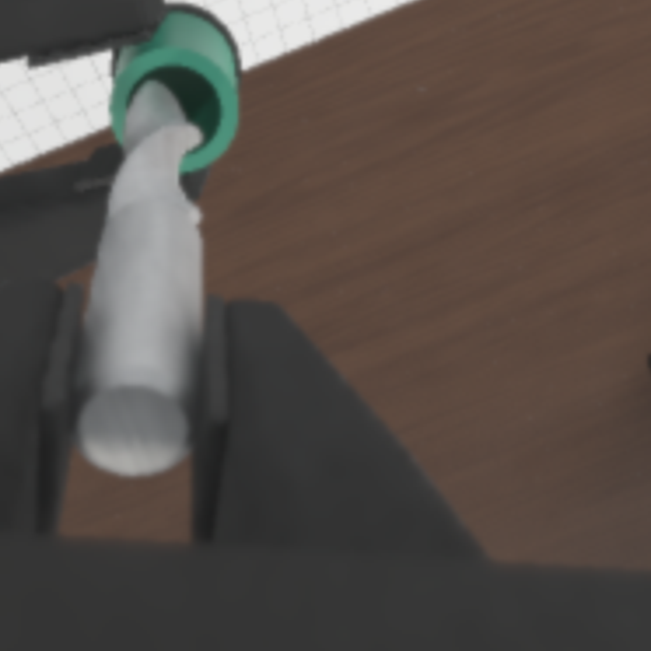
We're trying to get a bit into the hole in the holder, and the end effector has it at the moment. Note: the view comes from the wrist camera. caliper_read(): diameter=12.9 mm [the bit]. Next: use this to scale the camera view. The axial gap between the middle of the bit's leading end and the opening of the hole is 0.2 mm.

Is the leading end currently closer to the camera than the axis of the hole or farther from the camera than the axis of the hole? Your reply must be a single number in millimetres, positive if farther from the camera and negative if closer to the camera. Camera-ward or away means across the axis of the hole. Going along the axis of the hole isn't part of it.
+0.4
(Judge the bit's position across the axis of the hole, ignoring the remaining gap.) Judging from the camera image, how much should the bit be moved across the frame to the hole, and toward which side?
1.6 mm toward the right
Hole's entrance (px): (174, 112)
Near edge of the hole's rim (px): (177, 64)
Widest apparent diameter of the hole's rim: 96 px
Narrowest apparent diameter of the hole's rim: 92 px
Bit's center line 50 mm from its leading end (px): (152, 233)
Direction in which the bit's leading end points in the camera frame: [-0.06, -0.50, 0.86]
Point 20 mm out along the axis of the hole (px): (171, 152)
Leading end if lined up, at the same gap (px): (174, 112)
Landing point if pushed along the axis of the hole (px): (164, 113)
